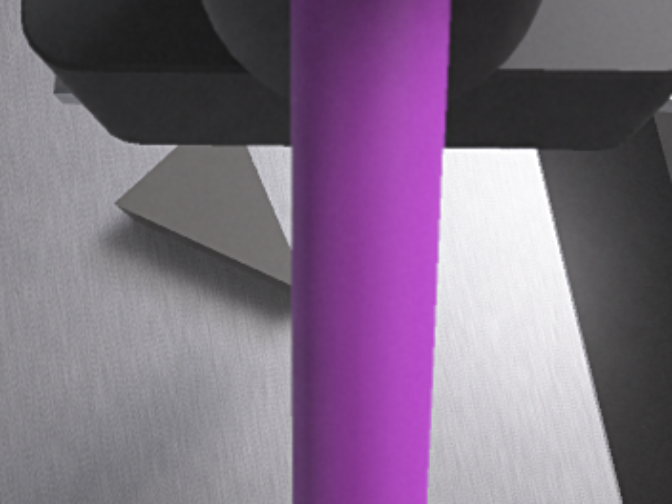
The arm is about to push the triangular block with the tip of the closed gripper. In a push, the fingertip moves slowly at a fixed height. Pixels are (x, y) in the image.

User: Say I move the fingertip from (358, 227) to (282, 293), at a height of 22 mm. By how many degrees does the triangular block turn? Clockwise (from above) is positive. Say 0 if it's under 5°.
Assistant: 19
